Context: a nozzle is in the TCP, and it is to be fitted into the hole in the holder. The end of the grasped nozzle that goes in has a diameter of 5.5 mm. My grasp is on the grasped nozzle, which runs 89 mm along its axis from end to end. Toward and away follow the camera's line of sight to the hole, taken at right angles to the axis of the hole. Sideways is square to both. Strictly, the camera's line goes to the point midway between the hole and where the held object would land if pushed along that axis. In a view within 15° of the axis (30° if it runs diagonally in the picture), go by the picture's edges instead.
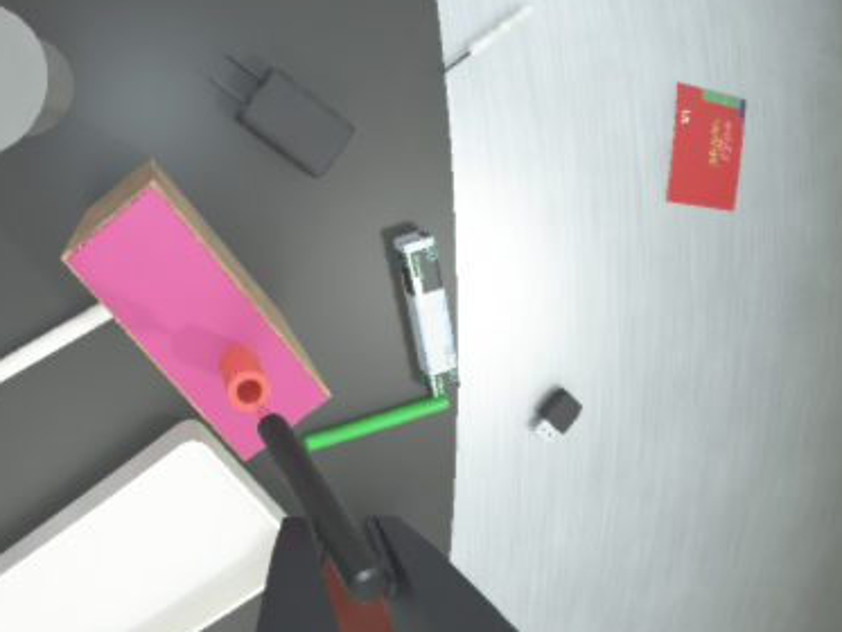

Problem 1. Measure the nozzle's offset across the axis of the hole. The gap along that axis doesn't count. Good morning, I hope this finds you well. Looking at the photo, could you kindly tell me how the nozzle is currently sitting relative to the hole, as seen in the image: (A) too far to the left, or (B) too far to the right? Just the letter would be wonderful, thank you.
B
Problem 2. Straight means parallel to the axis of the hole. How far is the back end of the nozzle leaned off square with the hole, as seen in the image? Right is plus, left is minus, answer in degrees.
5.5°
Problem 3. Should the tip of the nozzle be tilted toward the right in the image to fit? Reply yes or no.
yes
